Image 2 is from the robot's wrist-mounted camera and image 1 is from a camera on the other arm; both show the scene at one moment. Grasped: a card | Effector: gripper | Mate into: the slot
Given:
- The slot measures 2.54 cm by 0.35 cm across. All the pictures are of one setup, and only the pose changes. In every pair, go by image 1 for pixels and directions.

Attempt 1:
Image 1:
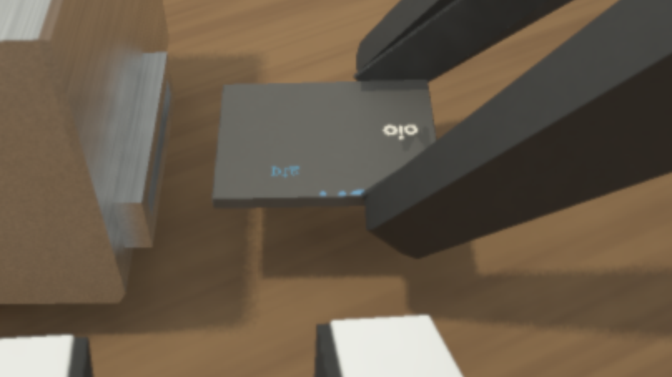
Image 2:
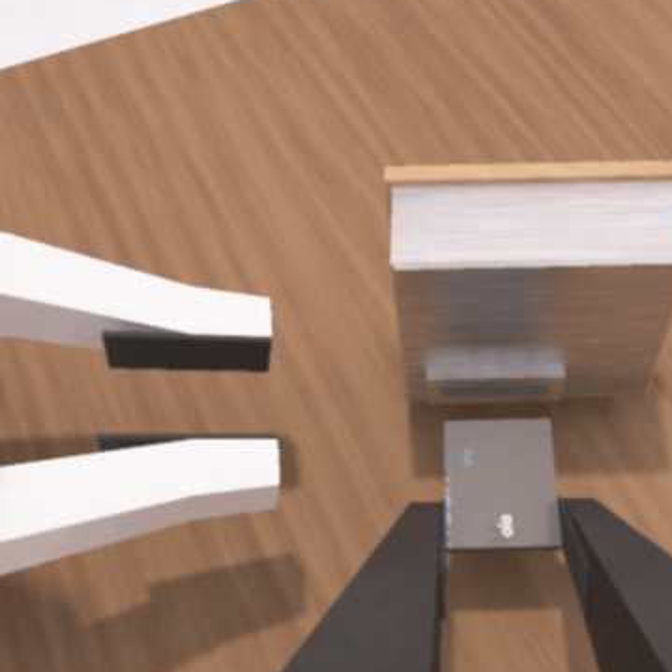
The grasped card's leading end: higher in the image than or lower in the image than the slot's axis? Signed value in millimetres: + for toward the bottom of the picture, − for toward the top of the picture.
0.0
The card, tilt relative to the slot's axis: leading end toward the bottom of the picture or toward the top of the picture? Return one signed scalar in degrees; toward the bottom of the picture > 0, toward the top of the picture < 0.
0
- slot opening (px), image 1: (160, 144)
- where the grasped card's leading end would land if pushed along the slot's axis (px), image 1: (160, 144)

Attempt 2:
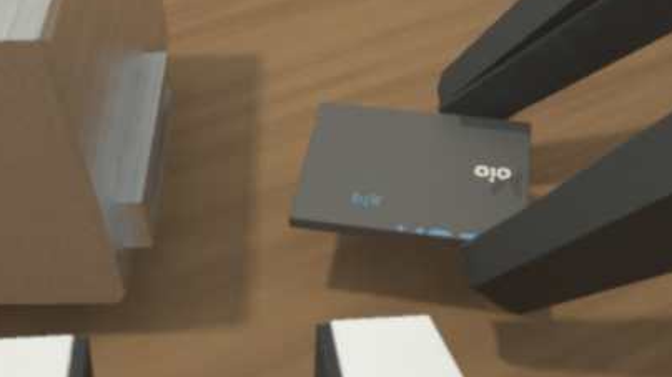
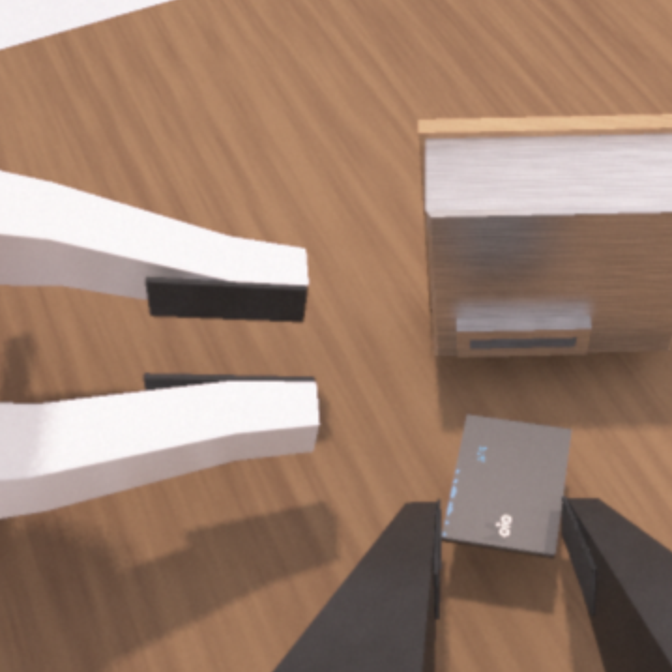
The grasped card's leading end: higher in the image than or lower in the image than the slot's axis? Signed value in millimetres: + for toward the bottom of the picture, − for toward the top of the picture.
+2.9
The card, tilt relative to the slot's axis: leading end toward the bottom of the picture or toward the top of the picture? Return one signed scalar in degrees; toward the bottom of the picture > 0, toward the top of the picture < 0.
-7
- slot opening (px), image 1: (160, 144)
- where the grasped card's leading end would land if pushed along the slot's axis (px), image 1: (160, 163)

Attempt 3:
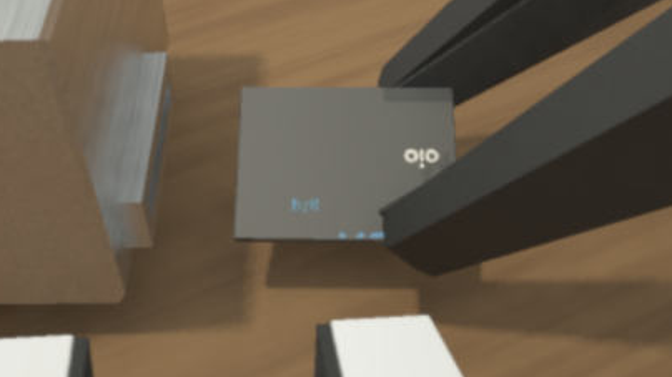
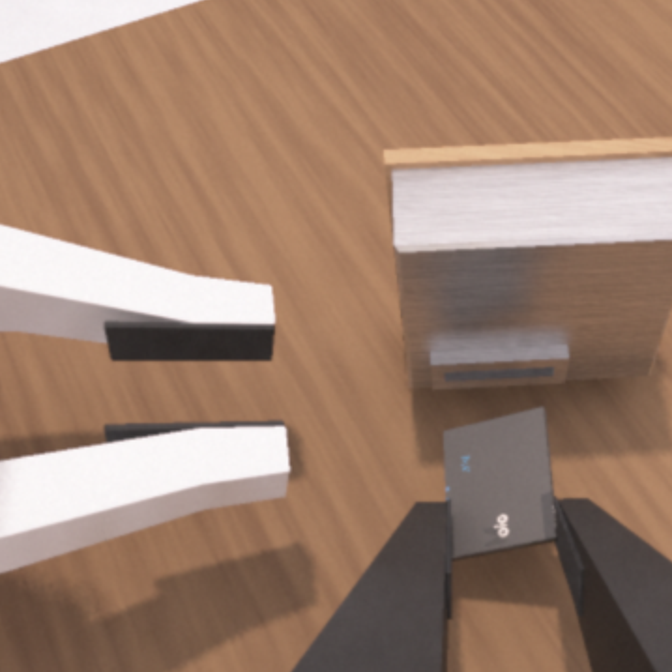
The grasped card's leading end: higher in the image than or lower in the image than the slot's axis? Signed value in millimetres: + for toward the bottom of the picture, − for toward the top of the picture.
+2.9
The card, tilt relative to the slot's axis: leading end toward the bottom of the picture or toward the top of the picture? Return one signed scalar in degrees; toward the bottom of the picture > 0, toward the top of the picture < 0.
-2
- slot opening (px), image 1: (160, 144)
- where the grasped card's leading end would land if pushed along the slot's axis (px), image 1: (160, 163)

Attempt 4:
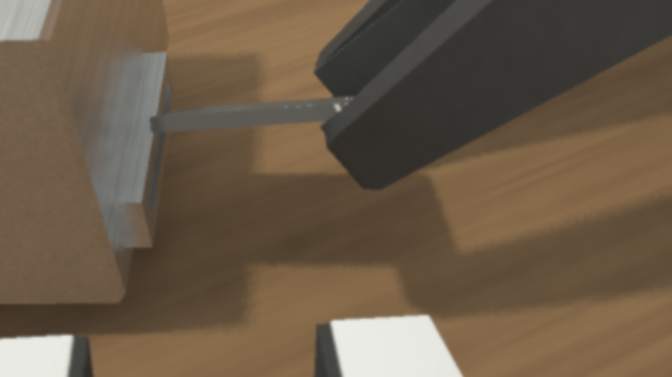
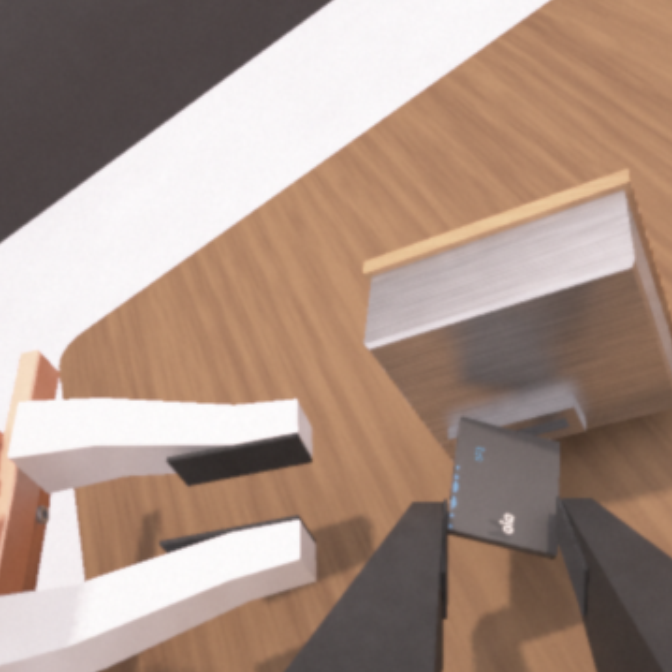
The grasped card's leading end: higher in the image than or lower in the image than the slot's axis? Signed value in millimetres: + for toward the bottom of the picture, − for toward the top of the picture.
-3.7
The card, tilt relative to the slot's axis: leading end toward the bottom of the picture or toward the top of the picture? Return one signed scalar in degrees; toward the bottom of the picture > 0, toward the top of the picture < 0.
+2
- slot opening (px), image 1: (160, 144)
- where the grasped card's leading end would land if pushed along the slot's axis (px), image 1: (155, 119)

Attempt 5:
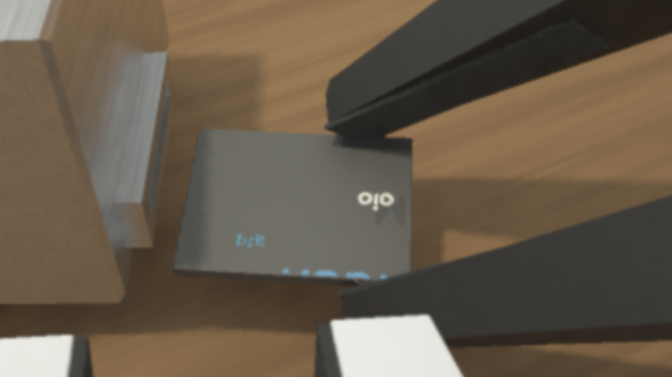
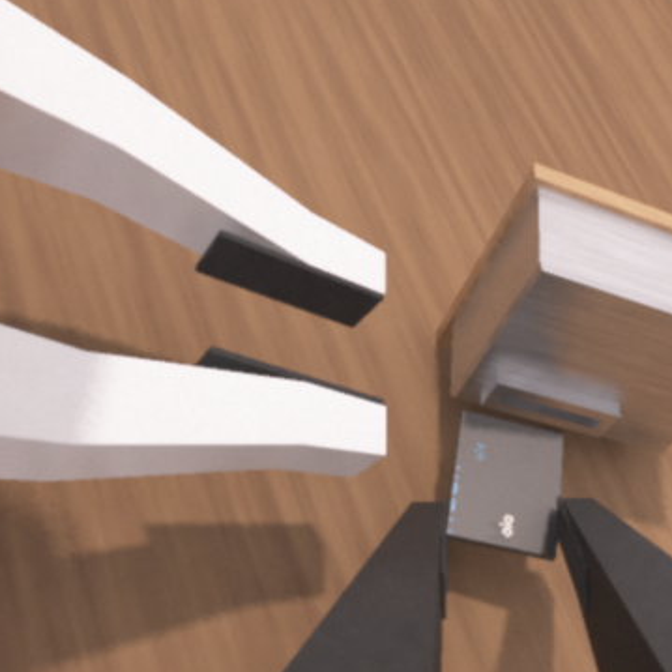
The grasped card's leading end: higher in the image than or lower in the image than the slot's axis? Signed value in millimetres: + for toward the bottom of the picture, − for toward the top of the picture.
+8.1
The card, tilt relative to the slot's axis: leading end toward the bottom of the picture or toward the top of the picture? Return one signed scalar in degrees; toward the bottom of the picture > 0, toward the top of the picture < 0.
-4
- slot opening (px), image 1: (160, 144)
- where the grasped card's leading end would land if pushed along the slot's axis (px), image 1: (155, 199)

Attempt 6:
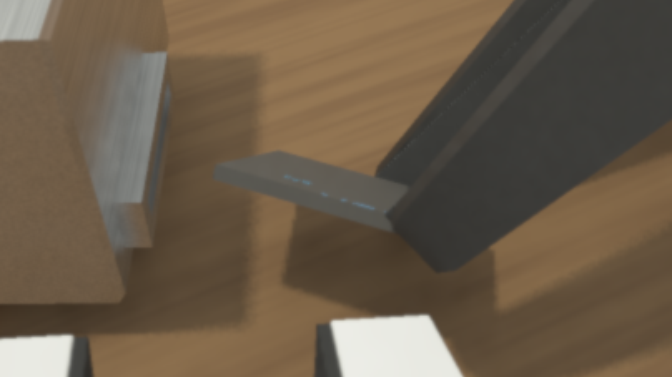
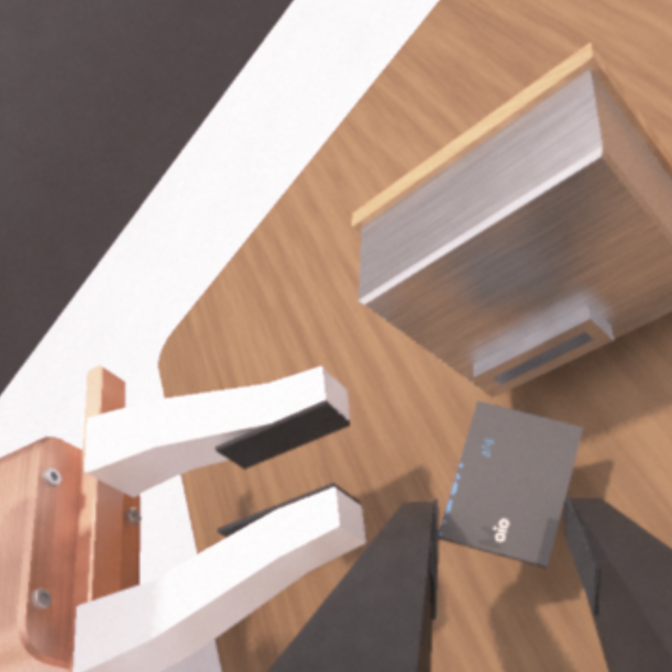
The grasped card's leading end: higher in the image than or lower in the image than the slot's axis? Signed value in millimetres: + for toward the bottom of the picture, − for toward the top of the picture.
+3.0
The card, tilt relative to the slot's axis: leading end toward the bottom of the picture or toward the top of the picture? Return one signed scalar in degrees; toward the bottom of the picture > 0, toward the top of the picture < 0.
-16
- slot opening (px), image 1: (160, 144)
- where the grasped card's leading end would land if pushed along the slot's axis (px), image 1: (156, 164)
